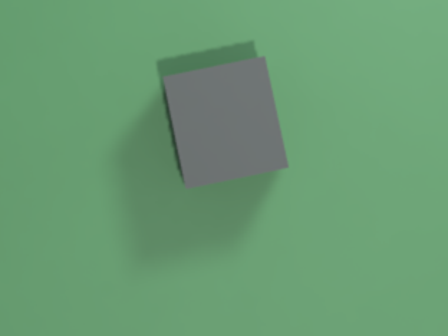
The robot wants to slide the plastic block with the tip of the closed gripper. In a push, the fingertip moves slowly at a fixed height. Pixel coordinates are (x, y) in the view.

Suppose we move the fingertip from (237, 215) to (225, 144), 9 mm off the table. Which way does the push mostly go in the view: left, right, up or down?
up

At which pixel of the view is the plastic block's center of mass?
(224, 124)

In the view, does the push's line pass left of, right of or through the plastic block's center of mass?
Through it

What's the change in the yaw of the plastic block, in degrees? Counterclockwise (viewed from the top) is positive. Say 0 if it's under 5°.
0
